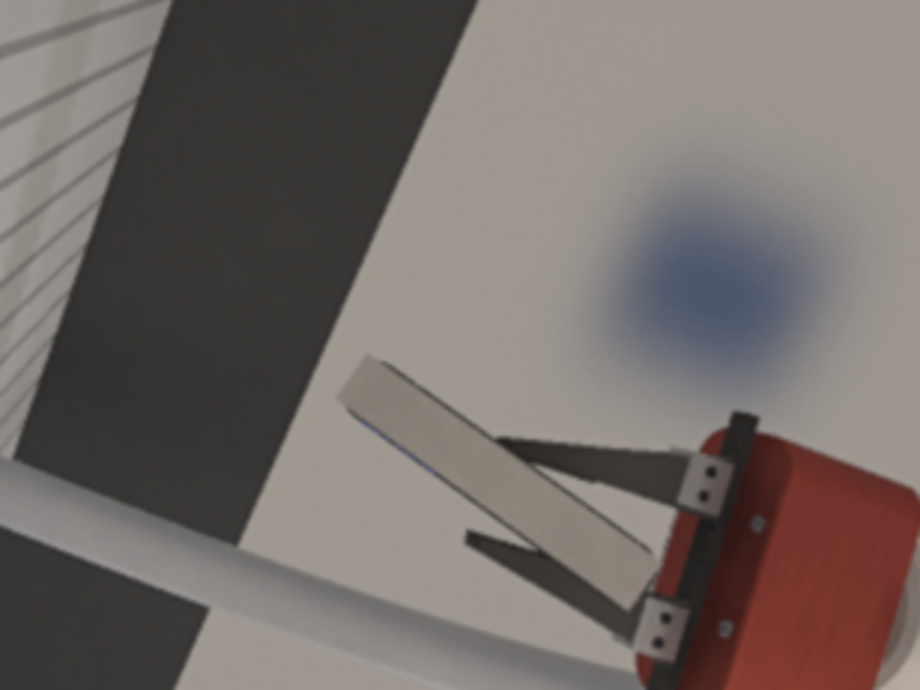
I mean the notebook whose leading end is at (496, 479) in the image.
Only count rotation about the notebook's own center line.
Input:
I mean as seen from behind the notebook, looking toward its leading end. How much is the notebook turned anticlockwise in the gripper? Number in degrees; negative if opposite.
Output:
17

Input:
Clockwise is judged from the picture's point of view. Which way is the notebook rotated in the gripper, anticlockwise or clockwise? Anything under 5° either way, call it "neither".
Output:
Clockwise

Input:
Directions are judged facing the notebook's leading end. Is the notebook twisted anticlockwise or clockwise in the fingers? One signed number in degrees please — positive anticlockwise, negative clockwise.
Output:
-17

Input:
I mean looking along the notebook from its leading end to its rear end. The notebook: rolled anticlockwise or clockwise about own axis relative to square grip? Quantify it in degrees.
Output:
Clockwise, 17°
